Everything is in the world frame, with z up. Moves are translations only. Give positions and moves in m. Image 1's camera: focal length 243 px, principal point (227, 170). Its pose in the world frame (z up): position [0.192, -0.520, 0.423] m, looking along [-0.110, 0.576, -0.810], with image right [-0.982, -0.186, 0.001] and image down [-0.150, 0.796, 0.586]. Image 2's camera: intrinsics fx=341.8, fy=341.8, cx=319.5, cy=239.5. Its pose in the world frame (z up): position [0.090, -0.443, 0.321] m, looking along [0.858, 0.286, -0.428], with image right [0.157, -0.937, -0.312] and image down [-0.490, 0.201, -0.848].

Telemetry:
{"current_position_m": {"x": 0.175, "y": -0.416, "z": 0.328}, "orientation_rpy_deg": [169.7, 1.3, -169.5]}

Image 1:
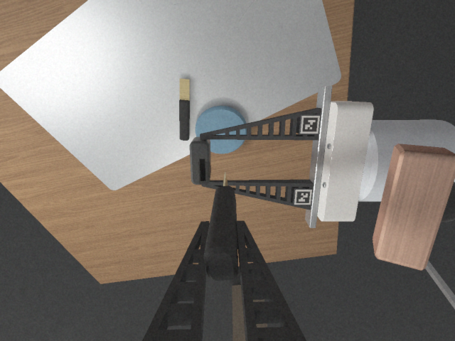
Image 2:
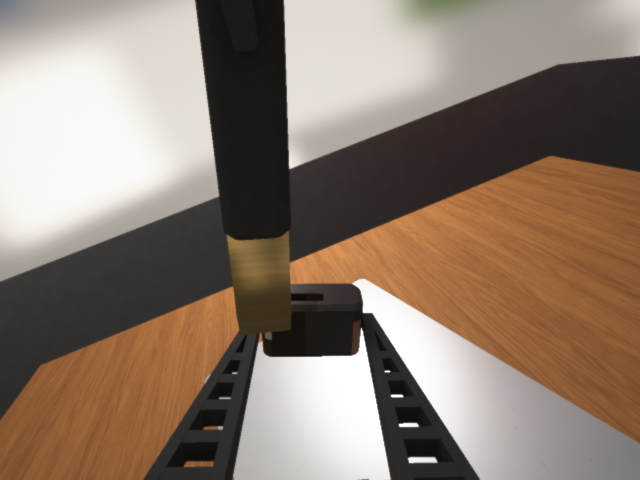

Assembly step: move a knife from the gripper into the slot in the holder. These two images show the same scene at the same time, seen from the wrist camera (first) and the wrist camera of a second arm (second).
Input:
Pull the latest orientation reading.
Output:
[169.7, 1.3, -169.5]
